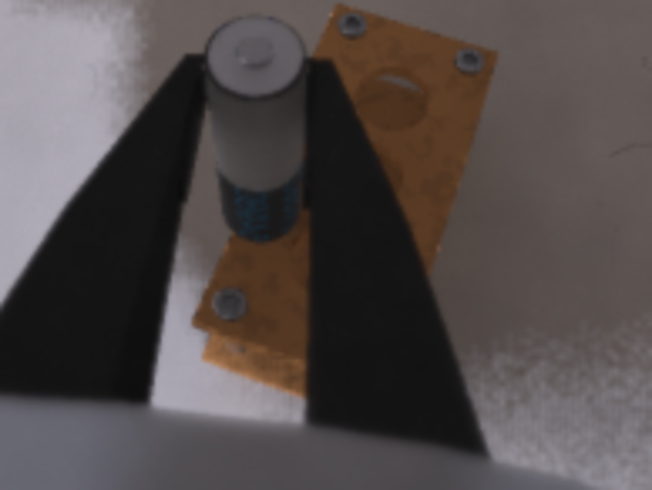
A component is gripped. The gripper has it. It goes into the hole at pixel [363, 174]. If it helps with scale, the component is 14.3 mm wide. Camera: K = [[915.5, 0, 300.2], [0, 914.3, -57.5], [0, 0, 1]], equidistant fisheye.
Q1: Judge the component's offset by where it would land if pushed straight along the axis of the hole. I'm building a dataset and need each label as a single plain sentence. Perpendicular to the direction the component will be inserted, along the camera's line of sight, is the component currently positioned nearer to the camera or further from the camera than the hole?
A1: It is positioned nearer to the camera.

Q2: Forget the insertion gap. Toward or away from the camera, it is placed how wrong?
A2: Too much toward the camera

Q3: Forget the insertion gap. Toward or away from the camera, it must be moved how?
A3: Away from the camera

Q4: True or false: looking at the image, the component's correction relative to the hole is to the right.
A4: True

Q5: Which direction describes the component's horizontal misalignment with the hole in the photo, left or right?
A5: Left

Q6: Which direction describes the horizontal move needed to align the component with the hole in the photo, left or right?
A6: Right
